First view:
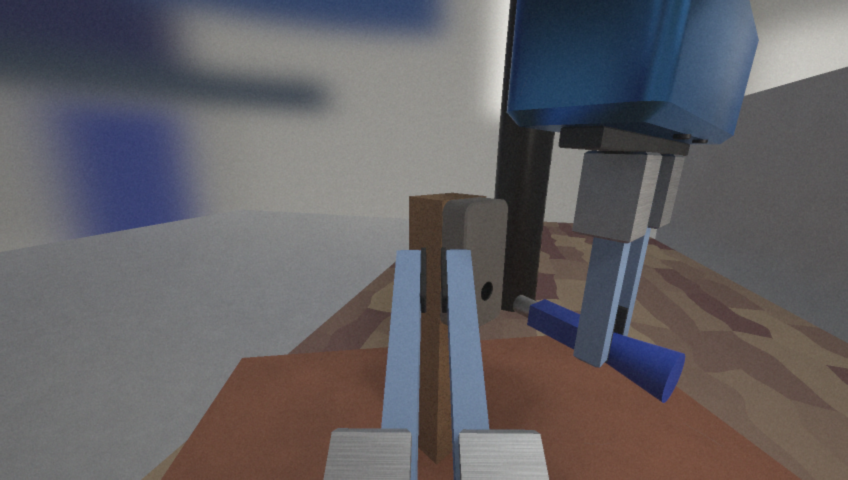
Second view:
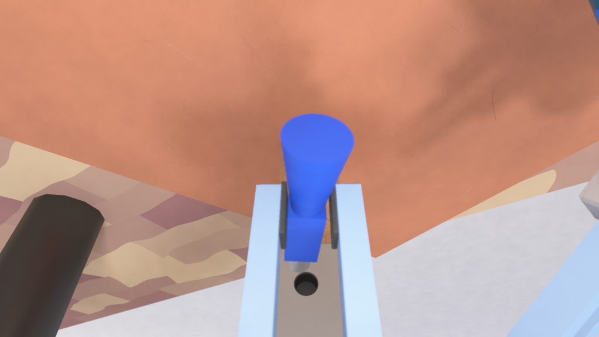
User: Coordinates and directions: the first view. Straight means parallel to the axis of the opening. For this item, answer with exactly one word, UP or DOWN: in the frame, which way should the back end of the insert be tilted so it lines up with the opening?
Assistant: UP
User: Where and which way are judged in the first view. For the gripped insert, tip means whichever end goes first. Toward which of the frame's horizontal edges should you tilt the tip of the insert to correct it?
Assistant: Toward the bottom edge
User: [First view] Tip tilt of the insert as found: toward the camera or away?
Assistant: As found, the tip is tilted 4° away from the camera.
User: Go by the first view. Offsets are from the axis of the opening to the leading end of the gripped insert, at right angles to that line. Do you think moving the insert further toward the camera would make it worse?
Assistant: No
